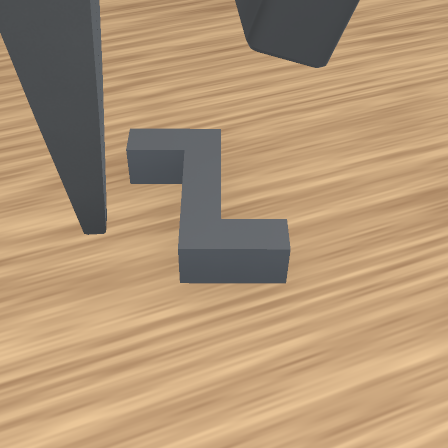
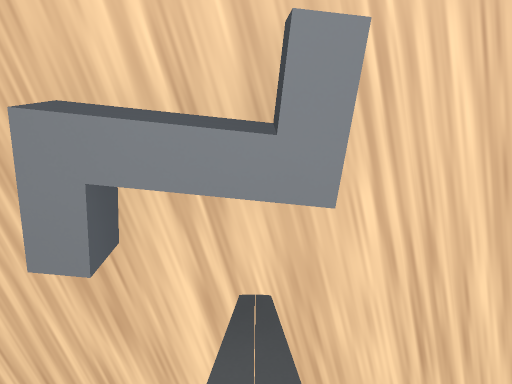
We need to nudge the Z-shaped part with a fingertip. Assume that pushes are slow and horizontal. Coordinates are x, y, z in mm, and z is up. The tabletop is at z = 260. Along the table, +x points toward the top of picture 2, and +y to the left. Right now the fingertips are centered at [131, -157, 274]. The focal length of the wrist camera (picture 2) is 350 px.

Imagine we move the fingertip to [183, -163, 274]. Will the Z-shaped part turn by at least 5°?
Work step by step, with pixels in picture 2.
The push goes from [255, 304] to [282, 120].
In picture 2, it goes mostly up.
The center of mass is at [186, 150]. Projected to the push's height, it's at [183, 154].
The push's line passes right of the center of mass.
Pushing up, right of the center of mass, turns it counterclockwise.
Answer: Yes.

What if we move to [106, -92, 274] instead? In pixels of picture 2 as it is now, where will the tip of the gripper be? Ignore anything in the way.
[48, 372]

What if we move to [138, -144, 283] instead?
[203, 301]
